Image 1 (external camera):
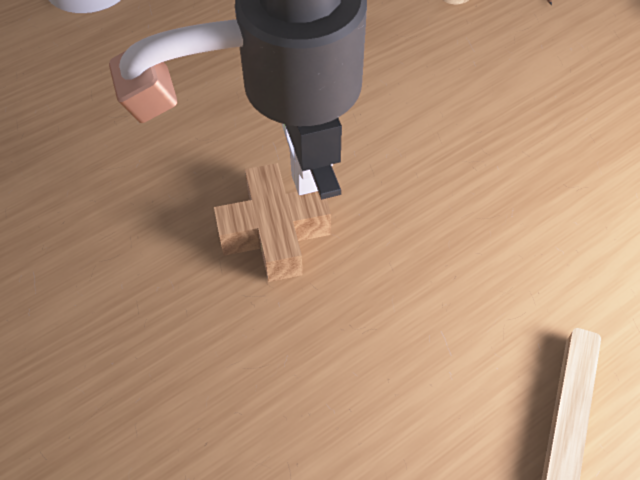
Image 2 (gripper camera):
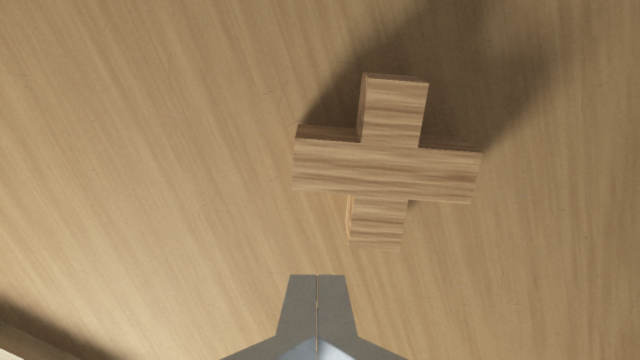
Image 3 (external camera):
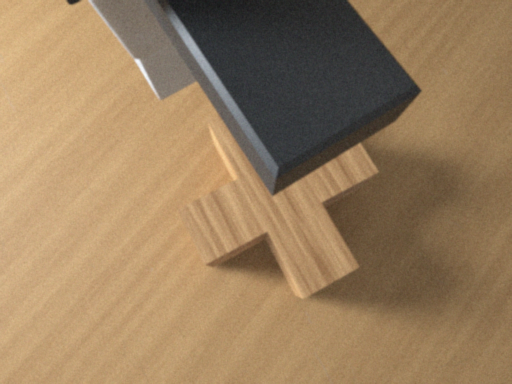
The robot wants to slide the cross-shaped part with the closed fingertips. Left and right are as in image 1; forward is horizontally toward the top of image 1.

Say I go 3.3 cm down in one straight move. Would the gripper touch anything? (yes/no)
no
